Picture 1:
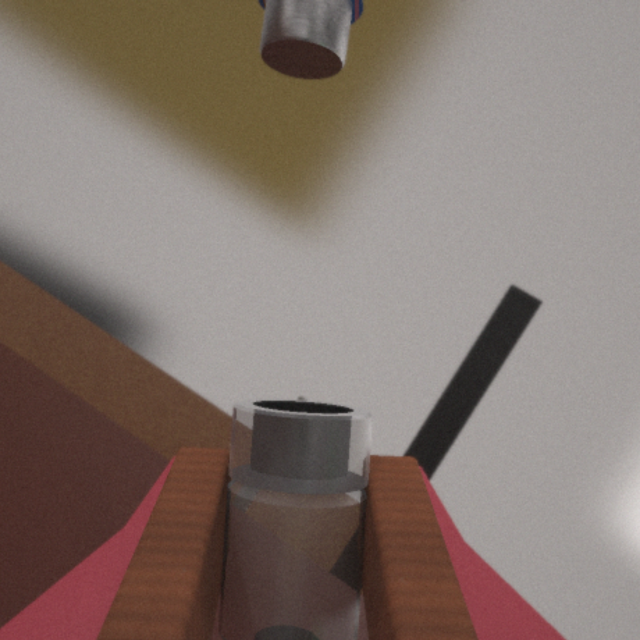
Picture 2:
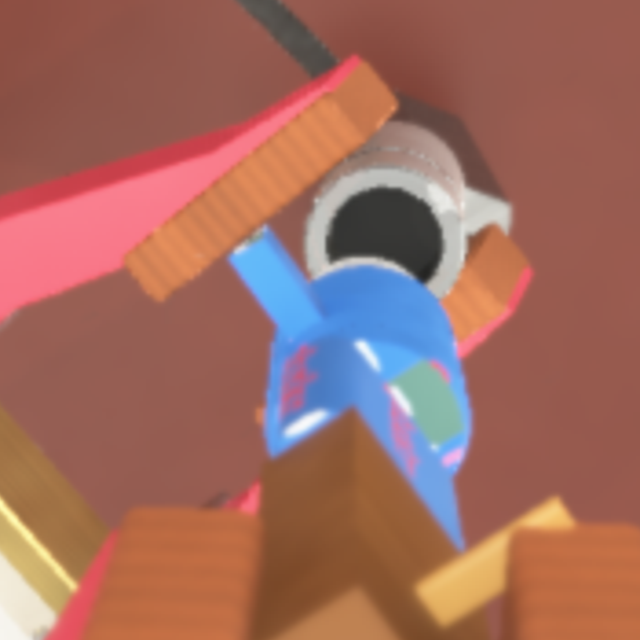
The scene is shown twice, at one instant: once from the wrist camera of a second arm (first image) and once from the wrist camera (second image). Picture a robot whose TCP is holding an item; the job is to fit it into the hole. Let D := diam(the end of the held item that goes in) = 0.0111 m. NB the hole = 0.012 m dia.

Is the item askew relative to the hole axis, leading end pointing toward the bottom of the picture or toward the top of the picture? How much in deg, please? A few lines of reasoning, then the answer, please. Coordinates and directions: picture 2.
Leading end at (362, 322)
30 mm back along its center line: (369, 472)
If it were straight, that would be at (337, 457)
The difference has a component of 15.8 px toward the bottom of the picture
At about 15.21 px/mm, that's 15.8 / 15.21 = 1.0 mm
Its rear end leans asin(1.0 / 30) = 2° that way, so its leading end points toward the top of the picture
Answer: 2° up

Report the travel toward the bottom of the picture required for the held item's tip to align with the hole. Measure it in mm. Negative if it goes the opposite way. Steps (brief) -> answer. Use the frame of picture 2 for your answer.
Leading end at (362, 322), hole at (384, 244)
Gap along the axis ≈ 43.8 mm
Pushed straight in, it lands at (385, 205)
Its miss has a component of 39.4 px toward the top of the picture
Scale that way ≈ 9.3 px/mm
Offset = 39.4 / 9.3 = 4.2 mm
Answer: 4.2

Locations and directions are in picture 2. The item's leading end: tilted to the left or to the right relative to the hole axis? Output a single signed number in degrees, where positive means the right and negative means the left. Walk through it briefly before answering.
Leading end at (362, 322)
30 mm back along its center line: (369, 472)
If it were straight, that would be at (337, 457)
The difference has a component of 32.6 px to the right
At about 16.04 px/mm, that's 32.6 / 16.04 = 2.0 mm
Its rear end leans asin(2.0 / 30) = 4° that way, so its leading end points to the left
Answer: -4
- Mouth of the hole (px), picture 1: (303, 406)
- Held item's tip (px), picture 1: (301, 60)
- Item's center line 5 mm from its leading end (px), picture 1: (307, 22)
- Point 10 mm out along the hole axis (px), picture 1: (308, 325)
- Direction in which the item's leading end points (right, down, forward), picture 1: [-0.14, 0.99, -0.03]
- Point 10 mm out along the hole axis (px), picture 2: (380, 268)
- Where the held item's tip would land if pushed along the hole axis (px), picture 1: (278, 402)

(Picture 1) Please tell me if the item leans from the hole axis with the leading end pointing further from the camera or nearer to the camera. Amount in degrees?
2° nearer

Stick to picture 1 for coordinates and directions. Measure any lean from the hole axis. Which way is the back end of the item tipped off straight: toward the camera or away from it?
The back end is tipped away from the camera.

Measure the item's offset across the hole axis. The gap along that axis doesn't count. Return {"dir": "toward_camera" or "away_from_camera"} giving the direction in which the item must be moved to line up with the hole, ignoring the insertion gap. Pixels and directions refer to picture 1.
{"dir": "toward_camera"}

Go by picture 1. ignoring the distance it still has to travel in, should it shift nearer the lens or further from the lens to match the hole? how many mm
nearer the lens, 2.8 mm
